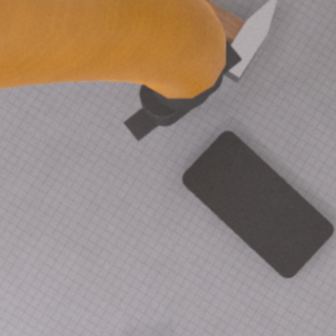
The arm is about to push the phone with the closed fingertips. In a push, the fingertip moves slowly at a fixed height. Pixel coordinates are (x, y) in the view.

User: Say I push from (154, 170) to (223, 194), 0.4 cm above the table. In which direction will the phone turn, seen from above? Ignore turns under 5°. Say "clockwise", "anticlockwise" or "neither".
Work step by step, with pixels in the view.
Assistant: In the view, it goes mostly right.
The center of mass is at (257, 204).
The push's line passes through the center of mass.
Pushing right, through the center of mass, slides it with almost no turn.
Answer: neither
